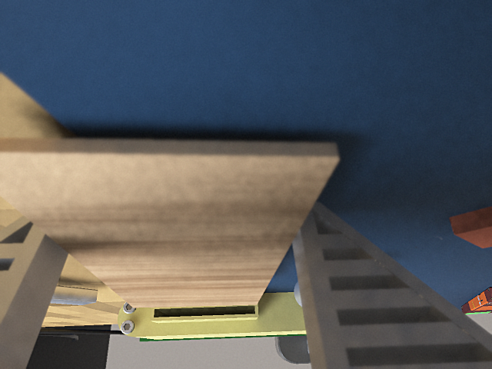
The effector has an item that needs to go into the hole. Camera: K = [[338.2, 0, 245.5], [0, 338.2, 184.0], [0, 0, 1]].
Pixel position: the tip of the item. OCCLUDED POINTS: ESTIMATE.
(196, 302)
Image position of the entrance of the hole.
(204, 311)
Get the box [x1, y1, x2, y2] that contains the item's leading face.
[133, 298, 256, 307]
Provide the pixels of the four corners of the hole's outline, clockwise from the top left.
(154, 309), (254, 305), (255, 313), (153, 317)
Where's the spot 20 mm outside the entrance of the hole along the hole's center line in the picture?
(199, 306)
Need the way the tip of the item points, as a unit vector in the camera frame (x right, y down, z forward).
[-0.08, 0.49, 0.87]
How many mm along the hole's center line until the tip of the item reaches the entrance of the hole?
Hard to tell when looking along the axis: about 18 to 36 mm. A side view would settle it.
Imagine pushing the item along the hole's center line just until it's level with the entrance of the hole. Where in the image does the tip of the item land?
(204, 311)
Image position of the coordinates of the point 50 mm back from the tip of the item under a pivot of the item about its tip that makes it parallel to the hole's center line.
(170, 276)
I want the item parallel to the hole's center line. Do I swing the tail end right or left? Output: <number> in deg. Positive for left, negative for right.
4
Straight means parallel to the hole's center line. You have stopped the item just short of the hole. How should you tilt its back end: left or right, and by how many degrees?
Left, 4°
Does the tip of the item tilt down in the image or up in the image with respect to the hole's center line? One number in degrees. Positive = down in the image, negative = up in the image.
4
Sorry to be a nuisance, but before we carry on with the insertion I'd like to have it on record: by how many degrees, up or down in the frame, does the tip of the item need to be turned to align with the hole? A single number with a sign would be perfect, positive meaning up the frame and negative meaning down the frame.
+4°
